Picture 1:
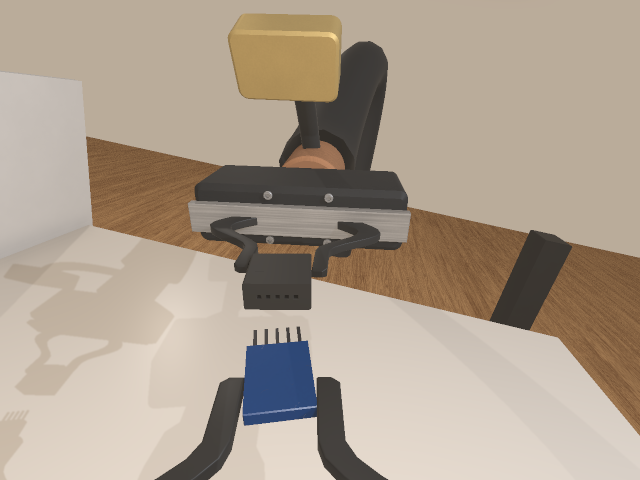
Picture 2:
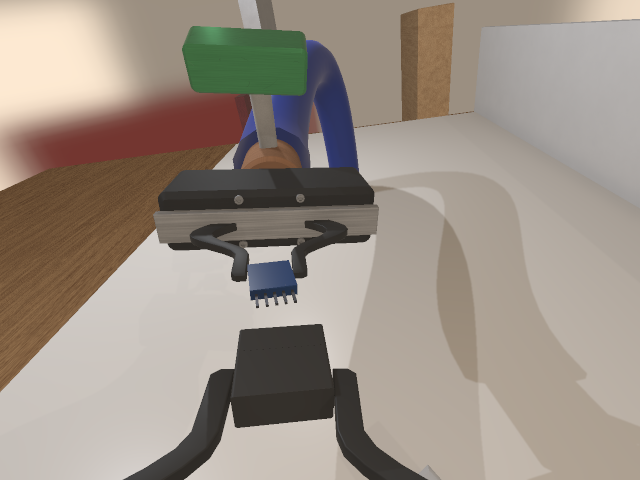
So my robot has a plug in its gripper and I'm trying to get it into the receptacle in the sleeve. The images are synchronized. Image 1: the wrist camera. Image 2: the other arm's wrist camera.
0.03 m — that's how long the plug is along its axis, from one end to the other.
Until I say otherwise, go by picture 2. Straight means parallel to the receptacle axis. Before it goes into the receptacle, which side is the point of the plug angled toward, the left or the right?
It's angled toward the right.
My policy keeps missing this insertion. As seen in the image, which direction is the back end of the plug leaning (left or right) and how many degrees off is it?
Left, 7 degrees
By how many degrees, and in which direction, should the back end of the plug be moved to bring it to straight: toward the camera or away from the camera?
4°, toward the camera
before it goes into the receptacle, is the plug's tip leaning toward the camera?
yes
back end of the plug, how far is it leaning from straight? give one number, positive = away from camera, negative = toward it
+4°
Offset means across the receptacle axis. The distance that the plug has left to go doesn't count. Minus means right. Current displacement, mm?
2 mm
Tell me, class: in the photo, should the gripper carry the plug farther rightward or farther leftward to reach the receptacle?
It should carry it farther rightward.
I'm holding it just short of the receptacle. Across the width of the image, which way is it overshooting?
To the left.
